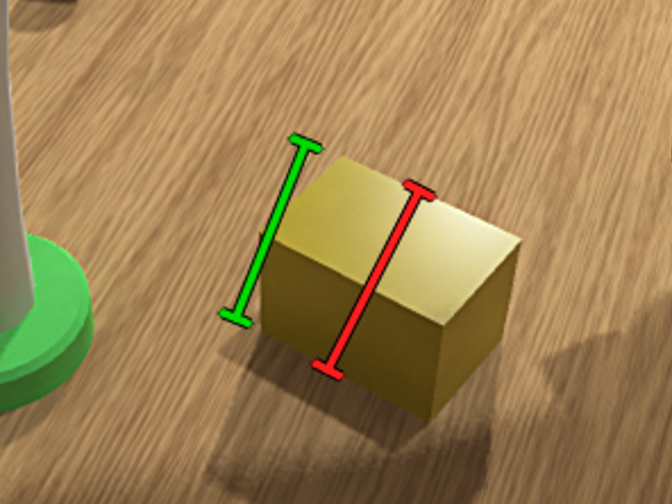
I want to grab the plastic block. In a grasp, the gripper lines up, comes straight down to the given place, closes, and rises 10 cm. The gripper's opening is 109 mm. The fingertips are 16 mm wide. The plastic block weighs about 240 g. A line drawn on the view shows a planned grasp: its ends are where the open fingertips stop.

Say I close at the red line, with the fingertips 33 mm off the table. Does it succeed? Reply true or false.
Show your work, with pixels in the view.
Open fingertips: (327, 369) and (419, 190)
Way in: clear.
The fingers overlap it by 23 mm from their tips.
Width at the pads: 61 mm
Once gripped, the pads press on it about 15° from head-on.
Weight: about 240 g
Center of mass: (385, 287), 4 mm horizontally from the middle of where it's gripped
The pads can hold that.
Answer: true
